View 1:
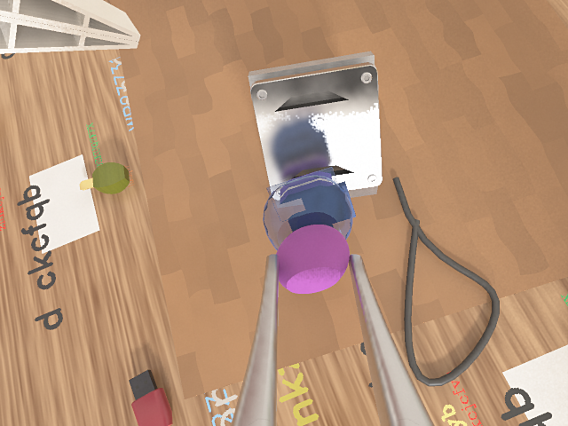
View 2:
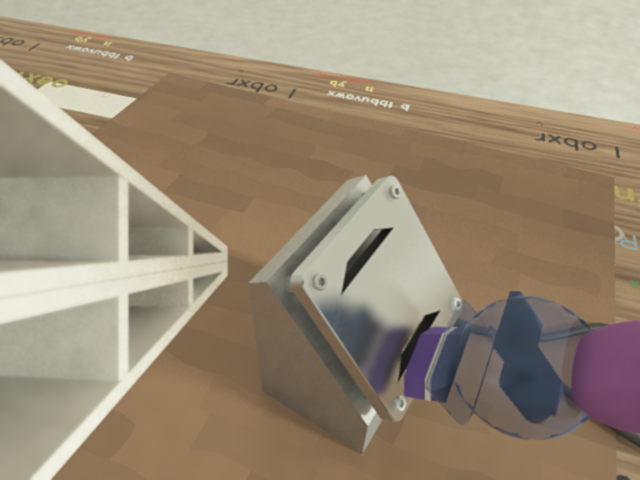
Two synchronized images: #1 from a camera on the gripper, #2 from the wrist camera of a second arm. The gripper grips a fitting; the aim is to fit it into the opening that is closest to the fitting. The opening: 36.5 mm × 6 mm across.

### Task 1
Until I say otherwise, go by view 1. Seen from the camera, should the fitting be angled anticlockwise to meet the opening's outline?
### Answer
No
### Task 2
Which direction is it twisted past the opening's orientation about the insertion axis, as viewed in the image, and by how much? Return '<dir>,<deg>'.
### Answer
counterclockwise,10
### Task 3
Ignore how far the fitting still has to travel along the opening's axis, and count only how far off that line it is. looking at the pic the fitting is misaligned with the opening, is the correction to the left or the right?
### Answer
to the right
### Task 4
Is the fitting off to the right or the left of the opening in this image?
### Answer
The left
